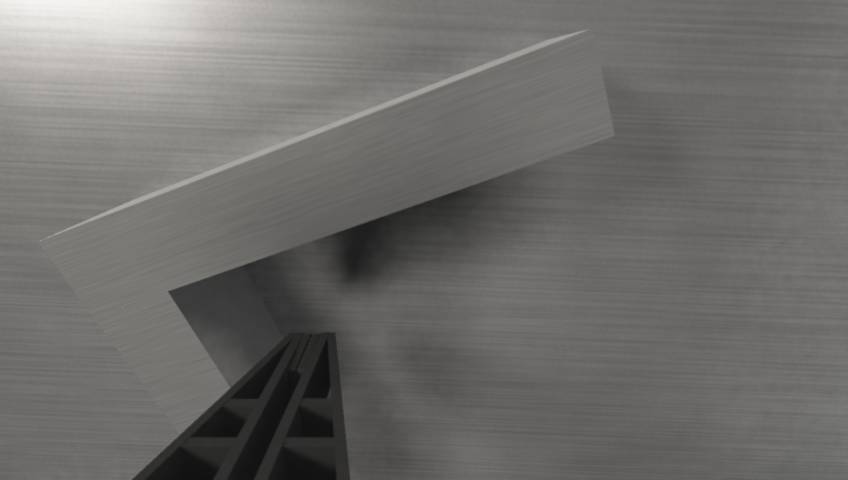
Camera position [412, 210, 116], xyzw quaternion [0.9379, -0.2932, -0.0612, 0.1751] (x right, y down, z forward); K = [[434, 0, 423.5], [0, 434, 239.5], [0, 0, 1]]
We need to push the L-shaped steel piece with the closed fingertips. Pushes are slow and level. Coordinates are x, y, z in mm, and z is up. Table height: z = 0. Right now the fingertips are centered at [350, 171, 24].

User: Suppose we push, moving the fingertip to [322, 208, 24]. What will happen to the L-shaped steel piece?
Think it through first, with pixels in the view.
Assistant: The push goes from [315, 353] to [128, 305].
In the view, it goes mostly left.
The center of mass is at [289, 258]. Projected to the push's height, it's at [278, 273].
The push's line passes below the center of mass.
Pushing left, below the center of mass, turns it clockwise.
Answer: It slides, and turns clockwise by about 20° (seen from above).
